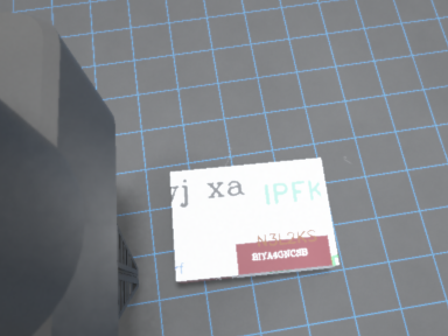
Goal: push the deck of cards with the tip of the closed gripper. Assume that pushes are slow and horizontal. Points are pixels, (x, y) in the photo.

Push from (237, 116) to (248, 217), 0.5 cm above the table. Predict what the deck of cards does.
It slides along with almost no turn.

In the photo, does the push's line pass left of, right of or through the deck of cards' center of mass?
Through it

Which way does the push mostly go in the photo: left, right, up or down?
down
